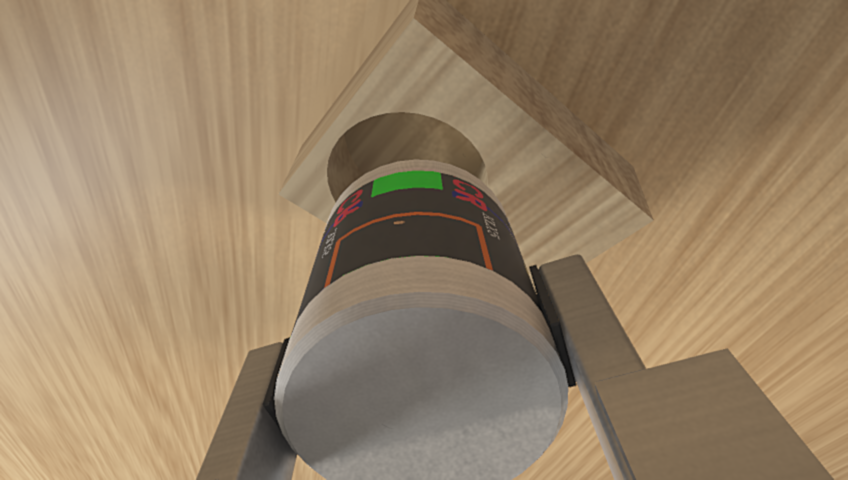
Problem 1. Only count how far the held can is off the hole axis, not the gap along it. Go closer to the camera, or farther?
Farther.
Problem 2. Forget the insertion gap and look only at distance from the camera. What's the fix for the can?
Move it away from the camera.
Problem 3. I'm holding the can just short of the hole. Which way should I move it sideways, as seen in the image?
Left.
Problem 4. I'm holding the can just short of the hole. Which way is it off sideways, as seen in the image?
Right.
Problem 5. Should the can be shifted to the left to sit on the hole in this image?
Yes
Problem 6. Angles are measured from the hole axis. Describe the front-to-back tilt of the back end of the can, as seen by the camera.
Leaning toward the camera
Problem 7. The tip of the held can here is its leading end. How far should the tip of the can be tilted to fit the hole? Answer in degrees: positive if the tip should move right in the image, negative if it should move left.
+4°
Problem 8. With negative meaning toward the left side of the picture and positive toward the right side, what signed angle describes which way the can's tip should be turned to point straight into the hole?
+4°
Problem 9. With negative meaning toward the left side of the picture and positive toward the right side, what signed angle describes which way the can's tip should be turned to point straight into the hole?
+4°
